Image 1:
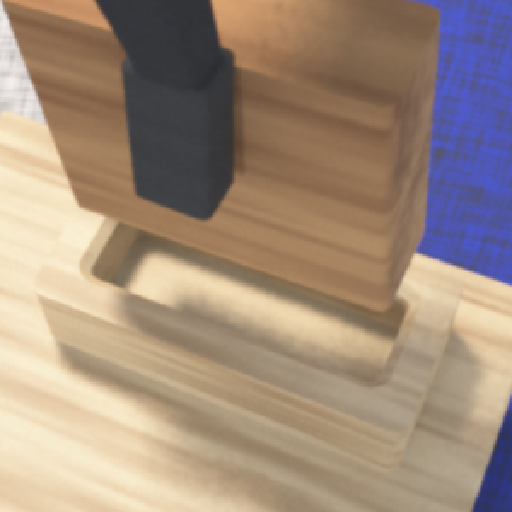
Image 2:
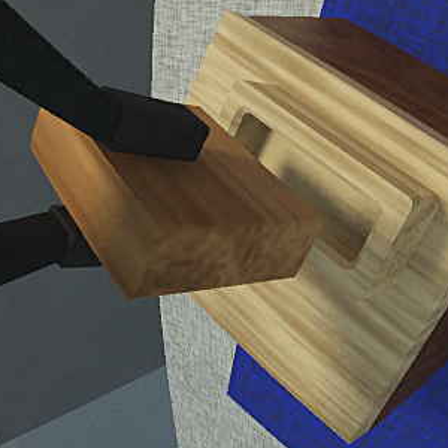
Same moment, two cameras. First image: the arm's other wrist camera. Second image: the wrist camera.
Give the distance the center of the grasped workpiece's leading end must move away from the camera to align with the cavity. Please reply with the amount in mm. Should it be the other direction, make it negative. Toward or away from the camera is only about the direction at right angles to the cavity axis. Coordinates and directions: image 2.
0
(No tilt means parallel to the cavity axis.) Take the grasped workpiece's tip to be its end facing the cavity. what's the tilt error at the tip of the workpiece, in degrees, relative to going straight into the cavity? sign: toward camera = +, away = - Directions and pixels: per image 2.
+3°
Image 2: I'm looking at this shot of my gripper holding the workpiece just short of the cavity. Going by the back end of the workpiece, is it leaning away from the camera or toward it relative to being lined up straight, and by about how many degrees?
Away from the camera, 3°
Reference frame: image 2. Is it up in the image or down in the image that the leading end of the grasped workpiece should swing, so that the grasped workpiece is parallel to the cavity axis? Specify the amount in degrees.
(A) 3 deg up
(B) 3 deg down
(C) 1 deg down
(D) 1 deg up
A
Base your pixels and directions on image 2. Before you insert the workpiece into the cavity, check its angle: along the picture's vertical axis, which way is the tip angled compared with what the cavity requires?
Down
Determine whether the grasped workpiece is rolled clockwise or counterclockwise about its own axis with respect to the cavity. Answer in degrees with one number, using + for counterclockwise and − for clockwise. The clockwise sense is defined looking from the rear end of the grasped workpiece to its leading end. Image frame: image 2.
-1
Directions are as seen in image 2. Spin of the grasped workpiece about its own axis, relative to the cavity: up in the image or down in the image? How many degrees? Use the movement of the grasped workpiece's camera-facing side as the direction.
down, 1 deg
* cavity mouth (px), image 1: (246, 282)
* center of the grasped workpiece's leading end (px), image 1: (245, 215)
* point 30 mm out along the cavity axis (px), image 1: (242, 191)
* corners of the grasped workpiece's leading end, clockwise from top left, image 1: (122, 129), (427, 226), (387, 314), (72, 205)
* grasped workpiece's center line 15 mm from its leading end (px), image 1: (236, 160)
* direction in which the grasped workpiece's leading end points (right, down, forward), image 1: [0.11, 0.55, 0.83]
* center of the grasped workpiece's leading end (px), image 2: (240, 185)
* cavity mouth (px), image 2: (291, 183)
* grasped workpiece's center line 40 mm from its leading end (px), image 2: (113, 180)
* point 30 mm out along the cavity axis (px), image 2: (221, 185)
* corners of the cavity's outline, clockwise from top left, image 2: (241, 109), (379, 210), (349, 266), (219, 160)
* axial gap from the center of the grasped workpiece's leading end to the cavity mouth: 23 mm
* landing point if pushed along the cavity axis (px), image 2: (291, 183)
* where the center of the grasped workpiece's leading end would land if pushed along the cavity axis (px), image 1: (248, 282)
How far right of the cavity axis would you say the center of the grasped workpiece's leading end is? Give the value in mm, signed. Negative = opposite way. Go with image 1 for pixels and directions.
0
